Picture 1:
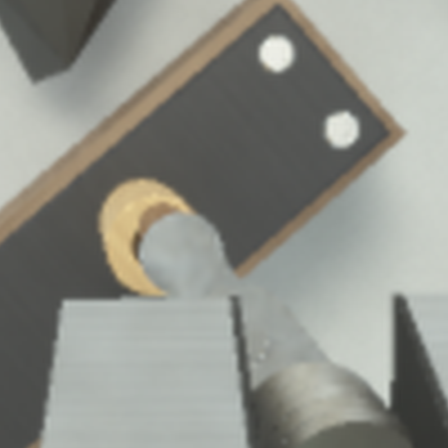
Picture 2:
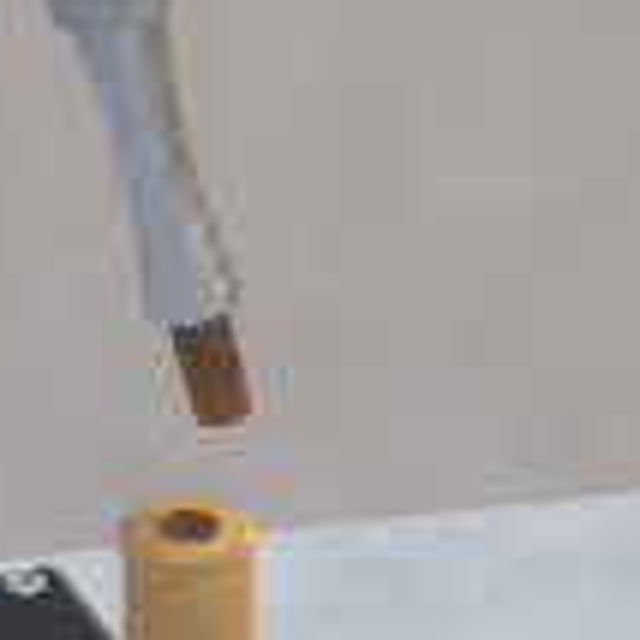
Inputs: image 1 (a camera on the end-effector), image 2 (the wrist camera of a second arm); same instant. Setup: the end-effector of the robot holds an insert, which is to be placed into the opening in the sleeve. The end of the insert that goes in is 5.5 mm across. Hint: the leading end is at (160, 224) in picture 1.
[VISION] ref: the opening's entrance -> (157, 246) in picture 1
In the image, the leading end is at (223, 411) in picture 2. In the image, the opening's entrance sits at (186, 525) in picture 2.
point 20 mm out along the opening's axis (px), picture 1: (166, 260)
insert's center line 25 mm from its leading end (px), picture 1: (204, 286)
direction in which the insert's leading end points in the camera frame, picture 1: [-0.16, -0.18, 0.97]
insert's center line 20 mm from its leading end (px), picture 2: (172, 224)
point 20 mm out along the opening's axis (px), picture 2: (184, 334)
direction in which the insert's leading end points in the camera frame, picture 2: [0.24, 0.84, 0.50]
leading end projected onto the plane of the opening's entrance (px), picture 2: (223, 529)
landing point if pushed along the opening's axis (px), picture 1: (155, 217)

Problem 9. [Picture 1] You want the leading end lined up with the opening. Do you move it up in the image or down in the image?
down

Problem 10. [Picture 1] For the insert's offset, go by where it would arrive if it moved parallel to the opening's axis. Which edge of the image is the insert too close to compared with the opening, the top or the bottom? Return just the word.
top

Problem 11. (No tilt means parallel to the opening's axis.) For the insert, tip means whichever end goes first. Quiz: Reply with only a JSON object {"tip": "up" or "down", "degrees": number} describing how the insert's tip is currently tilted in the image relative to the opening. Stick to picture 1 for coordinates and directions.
{"tip": "up", "degrees": 11}

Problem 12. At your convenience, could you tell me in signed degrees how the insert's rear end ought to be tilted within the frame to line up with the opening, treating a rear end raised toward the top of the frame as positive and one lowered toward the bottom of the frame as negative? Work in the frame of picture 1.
+11°

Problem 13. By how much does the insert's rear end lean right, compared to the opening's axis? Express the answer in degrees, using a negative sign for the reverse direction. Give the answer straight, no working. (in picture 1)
7

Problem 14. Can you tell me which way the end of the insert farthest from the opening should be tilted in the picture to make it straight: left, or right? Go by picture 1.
Left

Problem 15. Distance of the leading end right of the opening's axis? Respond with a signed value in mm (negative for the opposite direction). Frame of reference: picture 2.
3.4

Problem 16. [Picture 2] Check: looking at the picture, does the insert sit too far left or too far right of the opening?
Too far right

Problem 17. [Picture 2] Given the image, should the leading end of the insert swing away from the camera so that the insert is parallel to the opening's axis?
no

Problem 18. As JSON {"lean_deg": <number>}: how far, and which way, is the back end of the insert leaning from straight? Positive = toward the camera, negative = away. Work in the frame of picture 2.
{"lean_deg": 4}
